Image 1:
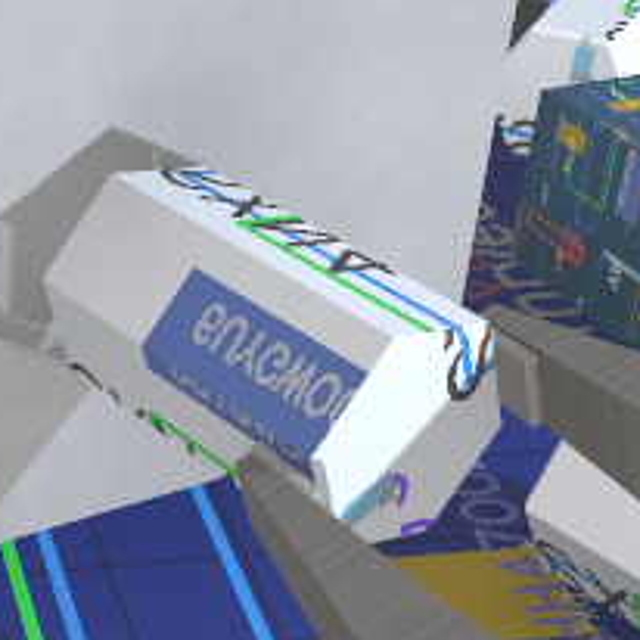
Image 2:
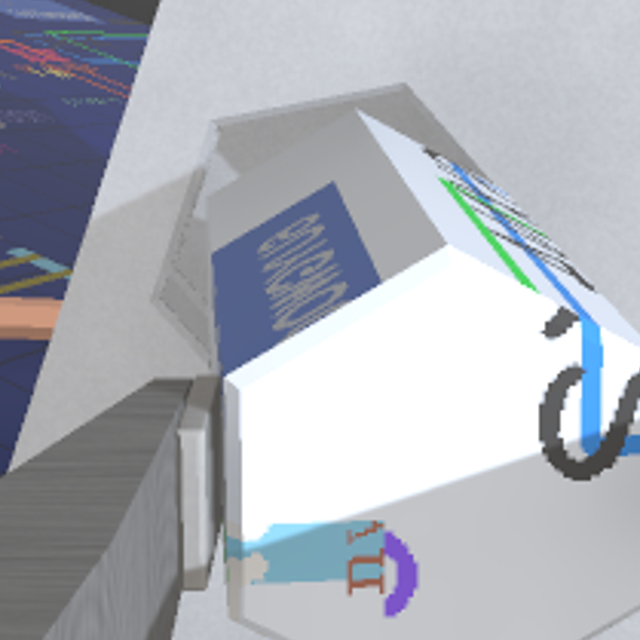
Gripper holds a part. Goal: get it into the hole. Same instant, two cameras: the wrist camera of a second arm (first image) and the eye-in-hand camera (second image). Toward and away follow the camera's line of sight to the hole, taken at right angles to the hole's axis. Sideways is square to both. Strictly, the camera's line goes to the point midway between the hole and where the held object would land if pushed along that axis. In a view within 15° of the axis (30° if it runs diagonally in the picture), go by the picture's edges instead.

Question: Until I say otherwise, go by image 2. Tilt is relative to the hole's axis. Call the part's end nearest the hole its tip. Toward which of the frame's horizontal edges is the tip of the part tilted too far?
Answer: Toward the top edge

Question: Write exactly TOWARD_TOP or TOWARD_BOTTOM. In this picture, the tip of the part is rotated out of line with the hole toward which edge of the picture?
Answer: TOWARD_TOP

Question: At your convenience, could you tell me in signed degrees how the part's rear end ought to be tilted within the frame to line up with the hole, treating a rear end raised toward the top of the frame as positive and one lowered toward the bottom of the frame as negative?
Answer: +2°

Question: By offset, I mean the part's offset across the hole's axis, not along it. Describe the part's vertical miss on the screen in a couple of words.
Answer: Too far up

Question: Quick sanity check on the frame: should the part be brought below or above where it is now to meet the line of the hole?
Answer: Below

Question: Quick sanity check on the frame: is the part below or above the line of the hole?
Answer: Above

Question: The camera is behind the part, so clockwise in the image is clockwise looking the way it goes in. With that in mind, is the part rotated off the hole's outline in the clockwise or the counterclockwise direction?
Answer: It's rotated off in the counterclockwise direction.

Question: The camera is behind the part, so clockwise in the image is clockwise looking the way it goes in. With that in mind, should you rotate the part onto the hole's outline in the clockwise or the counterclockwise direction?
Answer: Rotate it in the clockwise direction.

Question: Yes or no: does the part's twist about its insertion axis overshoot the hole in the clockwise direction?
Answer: No

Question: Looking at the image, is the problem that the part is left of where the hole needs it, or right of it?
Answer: It's right of it.

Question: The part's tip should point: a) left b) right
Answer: b

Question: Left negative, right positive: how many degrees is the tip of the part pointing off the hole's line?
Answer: -7°

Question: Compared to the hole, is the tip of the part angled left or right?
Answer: Left.
